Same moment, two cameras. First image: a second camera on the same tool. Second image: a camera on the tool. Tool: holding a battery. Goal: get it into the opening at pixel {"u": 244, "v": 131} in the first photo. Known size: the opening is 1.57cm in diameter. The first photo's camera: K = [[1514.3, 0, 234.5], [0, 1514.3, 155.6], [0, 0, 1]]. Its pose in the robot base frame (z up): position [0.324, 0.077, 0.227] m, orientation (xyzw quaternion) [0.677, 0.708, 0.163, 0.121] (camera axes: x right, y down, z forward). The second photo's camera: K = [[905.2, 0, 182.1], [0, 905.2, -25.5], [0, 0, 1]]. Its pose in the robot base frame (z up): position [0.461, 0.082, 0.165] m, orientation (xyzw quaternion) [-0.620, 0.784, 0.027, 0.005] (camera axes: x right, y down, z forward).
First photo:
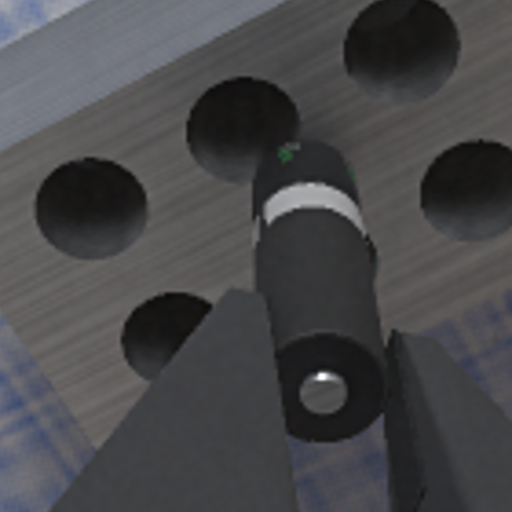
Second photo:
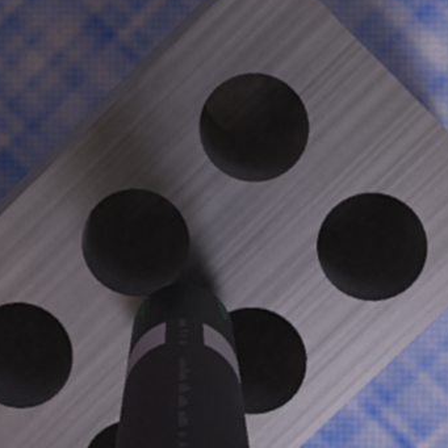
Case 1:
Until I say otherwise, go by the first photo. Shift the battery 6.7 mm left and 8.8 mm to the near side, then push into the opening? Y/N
No. Tilt the battery's rear end 3.1° right, pivoting on its tip. Then make that move, and guide it straight in.

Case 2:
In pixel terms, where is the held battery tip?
x=304, y=186

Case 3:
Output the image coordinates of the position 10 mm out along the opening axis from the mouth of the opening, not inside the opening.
x=248, y=160

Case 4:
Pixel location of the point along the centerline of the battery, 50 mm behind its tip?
x=323, y=389

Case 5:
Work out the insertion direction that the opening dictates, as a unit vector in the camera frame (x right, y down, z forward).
[-0.05, -0.39, 0.92]

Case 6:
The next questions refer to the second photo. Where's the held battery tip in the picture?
x=182, y=332

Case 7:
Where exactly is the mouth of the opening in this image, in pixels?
x=252, y=360

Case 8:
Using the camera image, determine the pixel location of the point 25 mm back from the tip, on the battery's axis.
x=182, y=419

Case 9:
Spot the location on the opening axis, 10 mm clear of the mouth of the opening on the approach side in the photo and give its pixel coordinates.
x=255, y=395

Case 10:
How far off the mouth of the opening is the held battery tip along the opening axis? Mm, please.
2.1 mm

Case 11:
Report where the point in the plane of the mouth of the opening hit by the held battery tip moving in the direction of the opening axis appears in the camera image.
x=183, y=326

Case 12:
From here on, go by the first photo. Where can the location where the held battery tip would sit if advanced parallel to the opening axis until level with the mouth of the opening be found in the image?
x=302, y=180
